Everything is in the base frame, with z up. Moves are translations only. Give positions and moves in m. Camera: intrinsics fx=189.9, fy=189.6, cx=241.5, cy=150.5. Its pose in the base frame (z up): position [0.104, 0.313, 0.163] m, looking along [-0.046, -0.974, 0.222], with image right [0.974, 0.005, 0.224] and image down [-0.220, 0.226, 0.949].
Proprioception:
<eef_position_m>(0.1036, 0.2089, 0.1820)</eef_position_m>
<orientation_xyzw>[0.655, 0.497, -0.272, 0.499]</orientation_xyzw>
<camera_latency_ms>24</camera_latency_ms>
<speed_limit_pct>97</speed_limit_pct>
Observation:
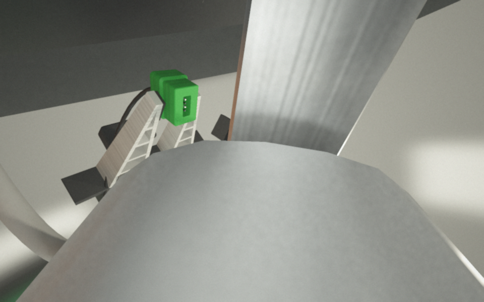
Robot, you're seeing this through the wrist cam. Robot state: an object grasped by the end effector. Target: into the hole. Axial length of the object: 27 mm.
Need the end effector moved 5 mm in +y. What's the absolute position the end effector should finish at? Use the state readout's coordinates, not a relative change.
(0.1036, 0.2139, 0.1820)
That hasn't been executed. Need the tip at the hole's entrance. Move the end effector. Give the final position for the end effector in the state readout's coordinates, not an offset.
(0.0868, 0.2006, 0.1676)
